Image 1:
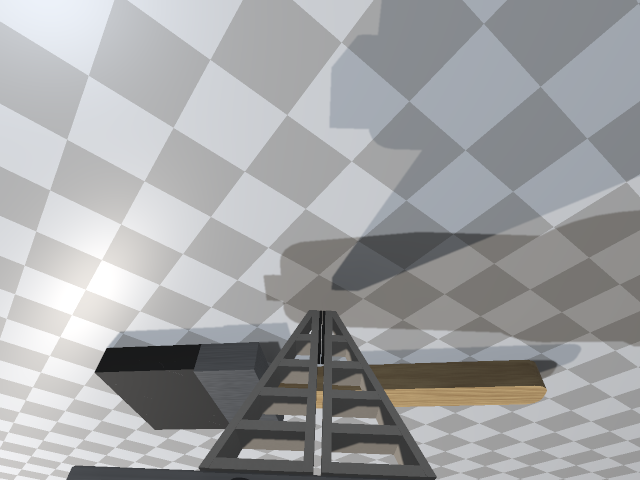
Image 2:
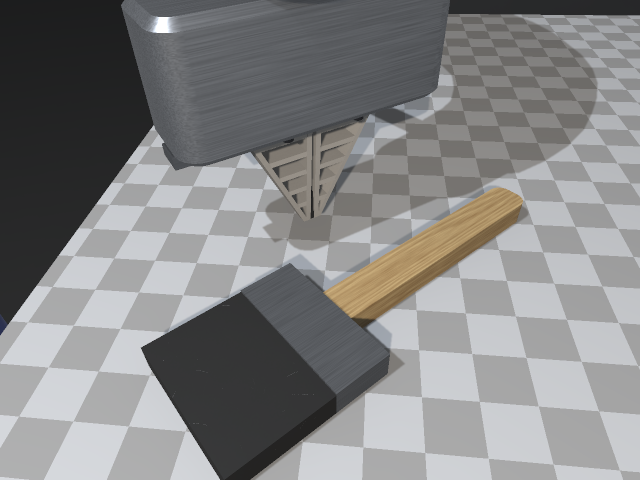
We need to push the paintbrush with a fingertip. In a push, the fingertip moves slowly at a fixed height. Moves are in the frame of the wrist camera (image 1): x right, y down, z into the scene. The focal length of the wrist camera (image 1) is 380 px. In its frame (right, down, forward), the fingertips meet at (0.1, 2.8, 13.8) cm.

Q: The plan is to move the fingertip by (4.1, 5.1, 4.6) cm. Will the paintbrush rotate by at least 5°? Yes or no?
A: Yes

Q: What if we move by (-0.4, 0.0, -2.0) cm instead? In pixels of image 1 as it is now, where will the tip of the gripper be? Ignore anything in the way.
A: (311, 329)

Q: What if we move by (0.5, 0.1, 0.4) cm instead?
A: (334, 317)

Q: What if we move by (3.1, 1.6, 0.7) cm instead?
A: (403, 353)
